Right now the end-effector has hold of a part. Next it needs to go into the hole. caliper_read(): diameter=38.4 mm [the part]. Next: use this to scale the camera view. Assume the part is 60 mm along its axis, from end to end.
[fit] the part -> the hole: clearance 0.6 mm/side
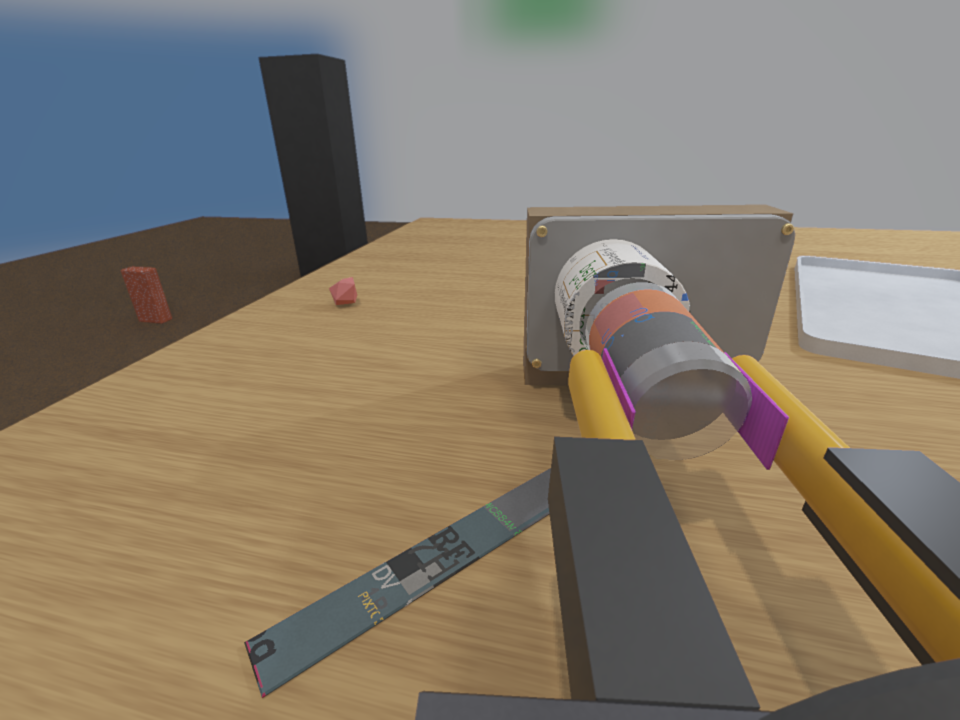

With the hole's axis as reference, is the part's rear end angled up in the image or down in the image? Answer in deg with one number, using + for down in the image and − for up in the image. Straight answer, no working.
5
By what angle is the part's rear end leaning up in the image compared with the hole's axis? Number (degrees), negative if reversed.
-5
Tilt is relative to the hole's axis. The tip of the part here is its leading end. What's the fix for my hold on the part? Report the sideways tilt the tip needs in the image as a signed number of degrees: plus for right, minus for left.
3°
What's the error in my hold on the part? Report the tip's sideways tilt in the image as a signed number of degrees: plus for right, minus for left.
-3°
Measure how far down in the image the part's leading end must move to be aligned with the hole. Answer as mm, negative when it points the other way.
3.0
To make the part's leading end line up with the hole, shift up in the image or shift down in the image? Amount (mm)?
Down, 3.0 mm
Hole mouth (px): (626, 323)
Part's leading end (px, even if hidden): (632, 324)
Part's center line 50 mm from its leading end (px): (676, 398)
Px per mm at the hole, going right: 2.4
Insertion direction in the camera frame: [0.05, -0.45, 0.89]
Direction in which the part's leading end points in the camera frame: [0.00, -0.53, 0.85]
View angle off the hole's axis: 26 degrees
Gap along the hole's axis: 8.7 mm
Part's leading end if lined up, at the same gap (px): (631, 331)
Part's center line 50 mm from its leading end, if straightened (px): (671, 386)
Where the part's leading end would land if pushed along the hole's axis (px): (627, 316)
